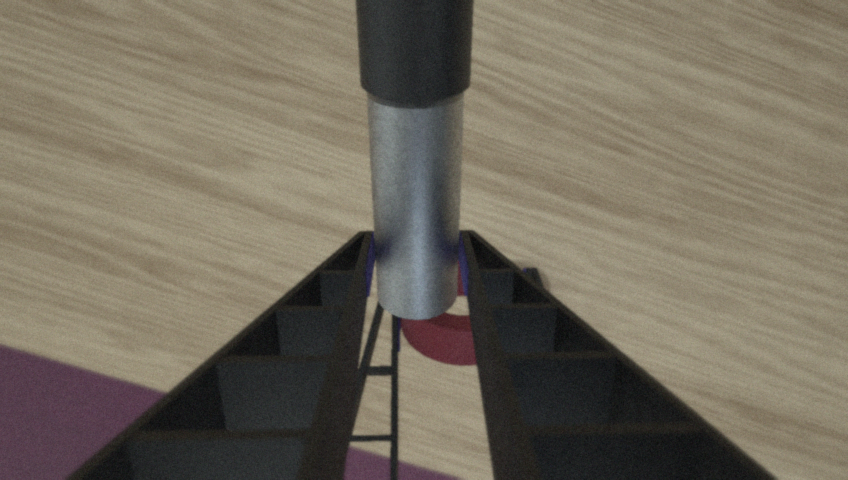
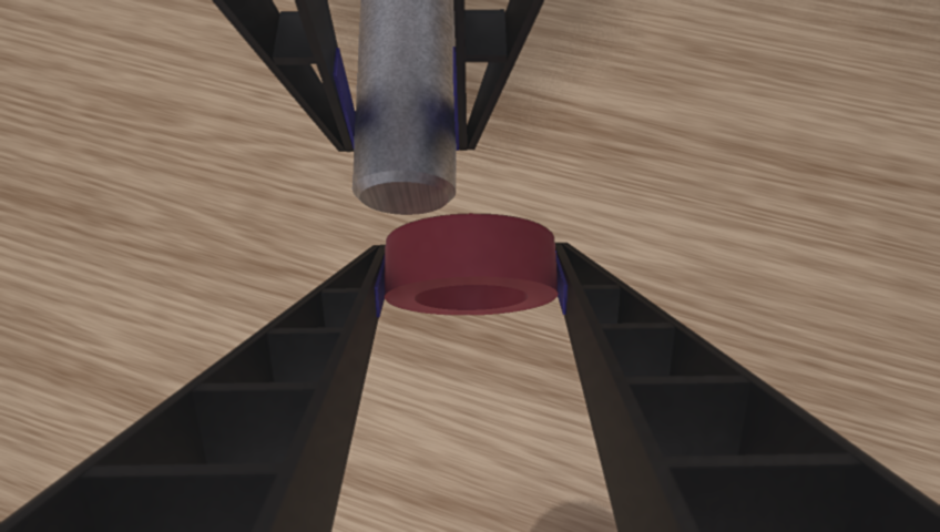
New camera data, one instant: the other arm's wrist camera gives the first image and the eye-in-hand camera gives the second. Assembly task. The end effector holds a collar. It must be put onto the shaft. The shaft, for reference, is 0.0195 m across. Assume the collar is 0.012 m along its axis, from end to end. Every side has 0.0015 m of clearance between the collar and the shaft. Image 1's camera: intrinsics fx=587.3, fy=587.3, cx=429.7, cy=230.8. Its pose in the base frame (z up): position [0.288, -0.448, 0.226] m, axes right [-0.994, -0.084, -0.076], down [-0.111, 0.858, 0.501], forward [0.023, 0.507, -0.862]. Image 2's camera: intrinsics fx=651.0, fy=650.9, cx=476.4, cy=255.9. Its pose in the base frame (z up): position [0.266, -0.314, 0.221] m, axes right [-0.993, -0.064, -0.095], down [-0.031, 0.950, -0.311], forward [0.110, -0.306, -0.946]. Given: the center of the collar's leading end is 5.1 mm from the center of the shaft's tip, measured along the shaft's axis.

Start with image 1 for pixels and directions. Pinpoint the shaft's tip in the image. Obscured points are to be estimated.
x=417, y=298

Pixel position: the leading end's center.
x=463, y=287

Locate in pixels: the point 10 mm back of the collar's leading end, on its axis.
x=462, y=316

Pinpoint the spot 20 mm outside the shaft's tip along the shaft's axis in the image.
x=417, y=358

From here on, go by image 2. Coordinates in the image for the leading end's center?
x=470, y=241

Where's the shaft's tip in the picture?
x=404, y=199

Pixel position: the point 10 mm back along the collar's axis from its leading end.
x=471, y=289

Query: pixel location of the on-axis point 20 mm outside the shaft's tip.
x=402, y=302

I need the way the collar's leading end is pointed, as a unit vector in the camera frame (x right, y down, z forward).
[-0.02, -0.96, 0.28]

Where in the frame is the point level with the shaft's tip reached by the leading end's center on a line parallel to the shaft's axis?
x=470, y=218

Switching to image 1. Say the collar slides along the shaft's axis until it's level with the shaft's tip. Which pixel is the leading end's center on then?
x=464, y=272

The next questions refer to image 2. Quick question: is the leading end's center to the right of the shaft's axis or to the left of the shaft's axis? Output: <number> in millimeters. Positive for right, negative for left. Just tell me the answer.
+12.8

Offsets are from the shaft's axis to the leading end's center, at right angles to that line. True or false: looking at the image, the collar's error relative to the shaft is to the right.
True

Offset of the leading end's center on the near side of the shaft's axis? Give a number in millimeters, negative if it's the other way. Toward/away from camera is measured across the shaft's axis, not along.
-10.0

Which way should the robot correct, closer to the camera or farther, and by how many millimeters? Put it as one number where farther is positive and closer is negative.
-10.0 mm

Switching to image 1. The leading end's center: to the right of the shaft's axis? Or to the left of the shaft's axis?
right

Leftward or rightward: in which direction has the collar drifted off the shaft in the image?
Rightward
